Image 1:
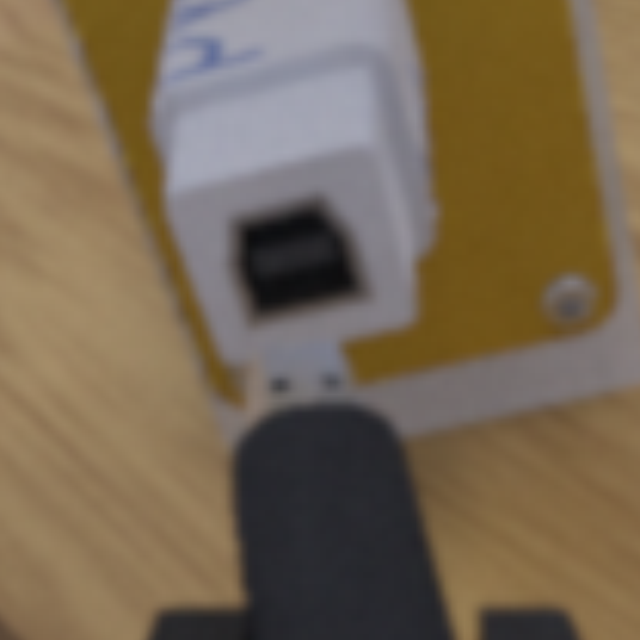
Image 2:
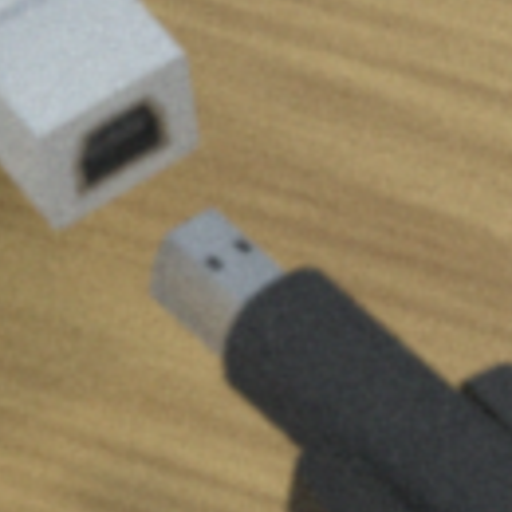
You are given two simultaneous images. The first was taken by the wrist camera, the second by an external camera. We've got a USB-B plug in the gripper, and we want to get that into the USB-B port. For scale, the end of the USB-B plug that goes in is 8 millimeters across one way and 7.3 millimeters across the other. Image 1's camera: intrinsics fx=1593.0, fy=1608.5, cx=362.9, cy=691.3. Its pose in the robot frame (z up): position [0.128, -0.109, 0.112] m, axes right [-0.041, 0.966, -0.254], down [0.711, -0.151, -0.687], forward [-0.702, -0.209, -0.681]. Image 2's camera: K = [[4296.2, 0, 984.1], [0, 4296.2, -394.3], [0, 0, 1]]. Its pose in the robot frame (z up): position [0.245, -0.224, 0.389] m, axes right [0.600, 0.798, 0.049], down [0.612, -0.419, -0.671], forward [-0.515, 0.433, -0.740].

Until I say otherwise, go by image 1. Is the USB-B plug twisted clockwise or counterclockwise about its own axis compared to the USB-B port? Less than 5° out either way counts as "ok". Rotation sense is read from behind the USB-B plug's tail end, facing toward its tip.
clockwise
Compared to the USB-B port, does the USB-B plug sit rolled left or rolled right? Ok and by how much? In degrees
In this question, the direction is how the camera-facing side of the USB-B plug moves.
right, 14.7°
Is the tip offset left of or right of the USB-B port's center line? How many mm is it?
right, 0.7 mm
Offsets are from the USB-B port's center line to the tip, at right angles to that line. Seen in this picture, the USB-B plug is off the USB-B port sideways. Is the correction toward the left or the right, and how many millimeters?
Toward the left, 0.7 mm
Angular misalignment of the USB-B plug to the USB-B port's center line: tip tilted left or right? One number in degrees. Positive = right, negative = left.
-6.9
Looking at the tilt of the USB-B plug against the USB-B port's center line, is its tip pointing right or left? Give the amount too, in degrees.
left, 6.9°
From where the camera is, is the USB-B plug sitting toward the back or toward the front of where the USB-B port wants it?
back
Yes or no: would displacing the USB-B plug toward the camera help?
Yes
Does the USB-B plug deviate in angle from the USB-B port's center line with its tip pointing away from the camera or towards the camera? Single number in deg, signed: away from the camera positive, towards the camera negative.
2.8
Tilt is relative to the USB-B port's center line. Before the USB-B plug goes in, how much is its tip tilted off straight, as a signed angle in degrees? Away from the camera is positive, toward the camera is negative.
+2.8°
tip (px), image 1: (299, 386)
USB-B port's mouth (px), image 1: (293, 260)
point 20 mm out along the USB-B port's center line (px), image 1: (288, 412)
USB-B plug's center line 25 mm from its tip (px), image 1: (341, 600)
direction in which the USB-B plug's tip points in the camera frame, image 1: [-0.13, -0.67, 0.73]
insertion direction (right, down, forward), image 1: [-0.01, -0.70, 0.71]
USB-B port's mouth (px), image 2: (120, 142)
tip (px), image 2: (183, 246)
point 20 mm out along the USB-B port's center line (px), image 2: (238, 283)
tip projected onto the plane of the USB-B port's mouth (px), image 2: (119, 169)
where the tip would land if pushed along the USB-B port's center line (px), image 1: (301, 305)
